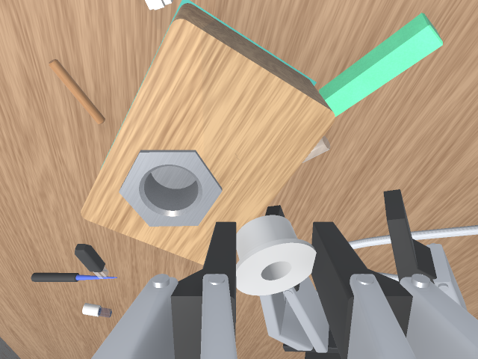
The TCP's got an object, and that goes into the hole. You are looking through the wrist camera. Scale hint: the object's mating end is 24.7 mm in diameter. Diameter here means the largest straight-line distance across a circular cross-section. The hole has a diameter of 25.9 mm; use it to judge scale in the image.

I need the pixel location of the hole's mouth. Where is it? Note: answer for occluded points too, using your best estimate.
x=171, y=191
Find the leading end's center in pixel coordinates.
x=263, y=235
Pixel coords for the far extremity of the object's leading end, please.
x=260, y=253
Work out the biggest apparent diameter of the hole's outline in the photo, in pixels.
55
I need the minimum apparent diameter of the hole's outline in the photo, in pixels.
44
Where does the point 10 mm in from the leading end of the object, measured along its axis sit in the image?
x=270, y=255
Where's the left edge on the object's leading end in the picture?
x=234, y=240
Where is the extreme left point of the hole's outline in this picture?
x=143, y=191
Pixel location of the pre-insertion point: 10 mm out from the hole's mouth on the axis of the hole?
x=168, y=204
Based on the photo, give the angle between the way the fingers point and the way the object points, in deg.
29
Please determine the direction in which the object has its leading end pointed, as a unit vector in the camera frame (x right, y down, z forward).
[-0.23, -0.66, 0.71]
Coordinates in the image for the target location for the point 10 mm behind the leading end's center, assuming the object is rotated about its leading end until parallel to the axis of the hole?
x=266, y=252
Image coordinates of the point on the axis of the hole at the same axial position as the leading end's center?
x=163, y=235
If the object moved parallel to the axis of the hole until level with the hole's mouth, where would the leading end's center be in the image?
x=256, y=192
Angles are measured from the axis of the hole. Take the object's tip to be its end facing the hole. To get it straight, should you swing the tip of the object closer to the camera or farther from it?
farther
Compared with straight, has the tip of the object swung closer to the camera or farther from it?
closer
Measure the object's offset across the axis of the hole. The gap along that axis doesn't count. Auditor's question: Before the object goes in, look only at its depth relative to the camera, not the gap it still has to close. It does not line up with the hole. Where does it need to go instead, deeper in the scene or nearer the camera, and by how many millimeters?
Nearer the camera, 1 mm
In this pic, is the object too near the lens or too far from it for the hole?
Too far
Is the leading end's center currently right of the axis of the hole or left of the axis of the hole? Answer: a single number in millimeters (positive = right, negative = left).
41
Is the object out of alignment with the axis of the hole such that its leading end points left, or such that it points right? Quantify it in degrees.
10° left
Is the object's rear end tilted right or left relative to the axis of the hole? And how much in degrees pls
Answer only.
10° right
